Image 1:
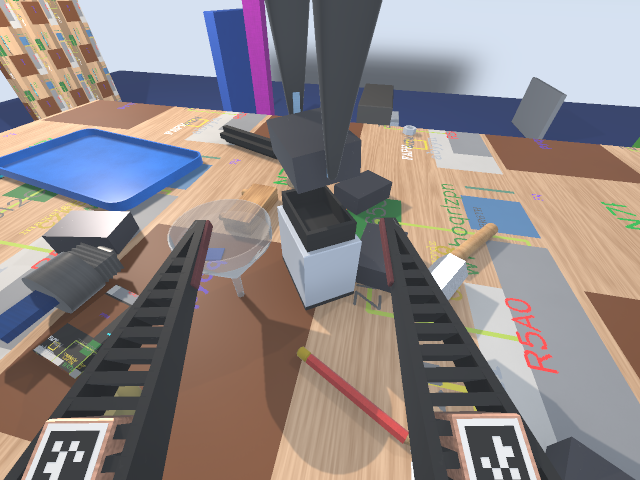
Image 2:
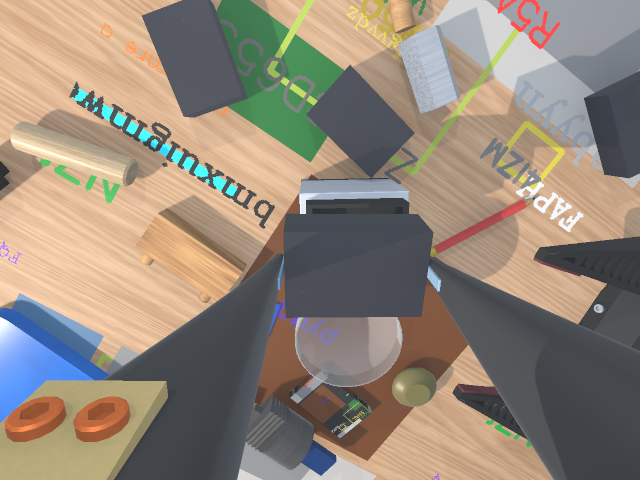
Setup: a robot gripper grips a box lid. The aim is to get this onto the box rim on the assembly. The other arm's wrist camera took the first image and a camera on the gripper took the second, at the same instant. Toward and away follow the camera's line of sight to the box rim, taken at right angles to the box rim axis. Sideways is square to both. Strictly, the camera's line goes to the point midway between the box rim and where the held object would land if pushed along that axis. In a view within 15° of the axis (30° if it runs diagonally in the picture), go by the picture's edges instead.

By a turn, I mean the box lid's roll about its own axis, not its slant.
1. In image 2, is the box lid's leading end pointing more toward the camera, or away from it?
away
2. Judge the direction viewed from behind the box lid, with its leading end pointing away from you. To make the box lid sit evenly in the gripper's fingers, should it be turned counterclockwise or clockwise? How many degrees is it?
counterclockwise, 0.2°
